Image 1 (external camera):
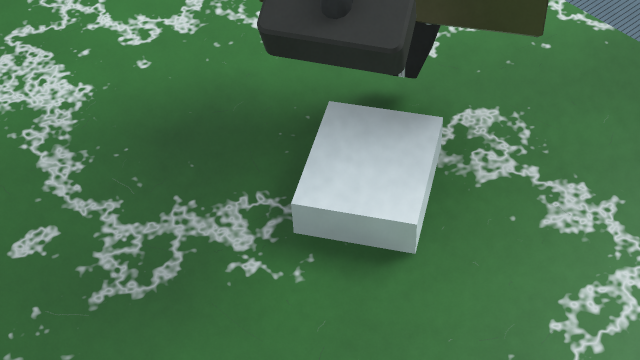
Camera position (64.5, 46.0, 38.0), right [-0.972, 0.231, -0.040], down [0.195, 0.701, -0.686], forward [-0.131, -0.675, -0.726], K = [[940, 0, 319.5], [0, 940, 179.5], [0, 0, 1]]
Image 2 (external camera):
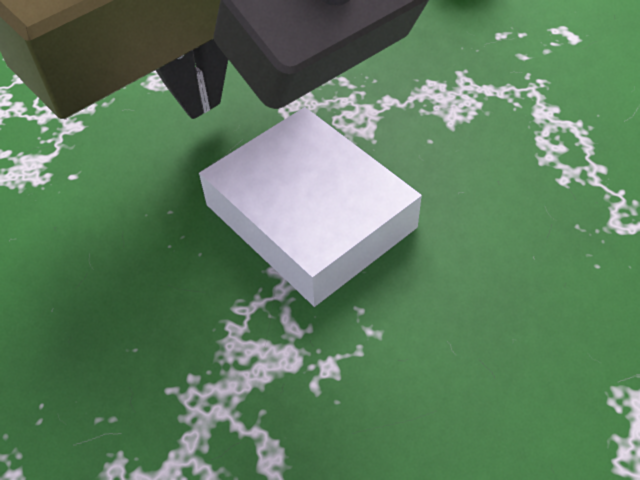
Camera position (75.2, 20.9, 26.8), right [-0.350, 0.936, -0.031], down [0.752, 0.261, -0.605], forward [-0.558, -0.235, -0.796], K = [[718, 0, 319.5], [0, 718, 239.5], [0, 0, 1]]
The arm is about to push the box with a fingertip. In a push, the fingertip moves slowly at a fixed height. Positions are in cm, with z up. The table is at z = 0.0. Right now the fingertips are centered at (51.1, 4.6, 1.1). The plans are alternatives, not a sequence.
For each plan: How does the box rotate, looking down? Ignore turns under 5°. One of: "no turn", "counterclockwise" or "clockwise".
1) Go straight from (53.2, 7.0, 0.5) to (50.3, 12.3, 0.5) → clockwise
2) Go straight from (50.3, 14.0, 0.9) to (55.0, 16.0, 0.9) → clockwise
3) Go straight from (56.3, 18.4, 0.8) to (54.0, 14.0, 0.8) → counterclockwise
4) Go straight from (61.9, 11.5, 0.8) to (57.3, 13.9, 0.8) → counterclockwise
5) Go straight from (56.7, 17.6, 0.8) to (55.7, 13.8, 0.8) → no turn
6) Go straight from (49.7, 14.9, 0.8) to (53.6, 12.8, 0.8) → no turn
